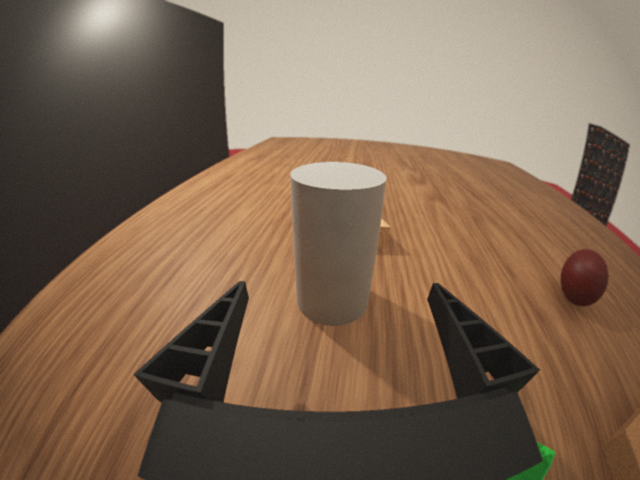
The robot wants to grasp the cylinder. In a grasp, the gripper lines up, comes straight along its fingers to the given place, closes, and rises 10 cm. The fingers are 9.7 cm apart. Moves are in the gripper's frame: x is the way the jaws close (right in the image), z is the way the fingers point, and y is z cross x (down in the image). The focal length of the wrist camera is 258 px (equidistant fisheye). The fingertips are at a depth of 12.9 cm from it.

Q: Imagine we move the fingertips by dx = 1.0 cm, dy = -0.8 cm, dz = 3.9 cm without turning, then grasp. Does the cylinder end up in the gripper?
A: Yes.

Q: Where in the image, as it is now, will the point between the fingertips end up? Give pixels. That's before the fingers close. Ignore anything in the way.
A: (355, 239)
